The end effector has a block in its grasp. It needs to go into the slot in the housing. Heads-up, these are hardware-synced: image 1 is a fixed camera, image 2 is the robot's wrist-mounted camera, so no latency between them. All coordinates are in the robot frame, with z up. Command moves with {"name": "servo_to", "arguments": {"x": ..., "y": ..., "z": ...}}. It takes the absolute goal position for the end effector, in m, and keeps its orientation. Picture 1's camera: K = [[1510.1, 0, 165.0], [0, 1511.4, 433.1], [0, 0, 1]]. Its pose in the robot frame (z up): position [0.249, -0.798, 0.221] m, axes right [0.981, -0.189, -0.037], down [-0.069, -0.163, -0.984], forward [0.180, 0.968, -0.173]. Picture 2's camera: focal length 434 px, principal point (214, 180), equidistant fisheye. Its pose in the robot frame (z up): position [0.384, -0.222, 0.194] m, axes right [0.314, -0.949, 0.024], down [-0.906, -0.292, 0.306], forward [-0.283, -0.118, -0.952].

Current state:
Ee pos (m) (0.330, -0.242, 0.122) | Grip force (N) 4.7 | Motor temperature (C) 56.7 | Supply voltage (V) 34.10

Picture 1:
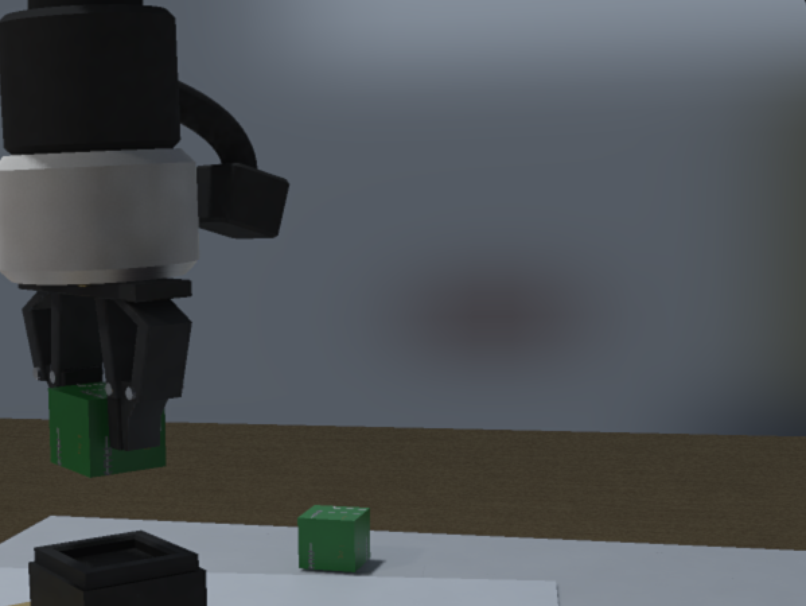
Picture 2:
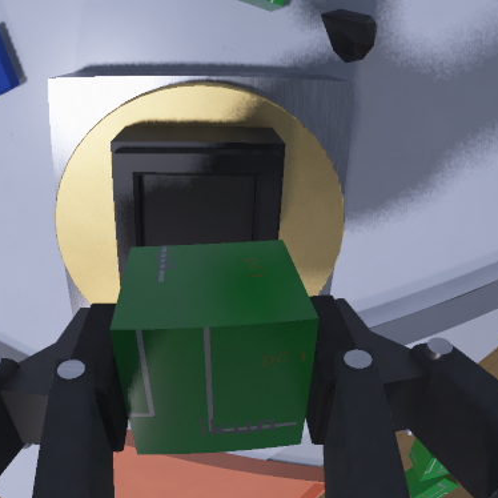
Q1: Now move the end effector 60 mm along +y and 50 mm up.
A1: {"name": "servo_to", "arguments": {"x": 0.330, "y": -0.182, "z": 0.172}}
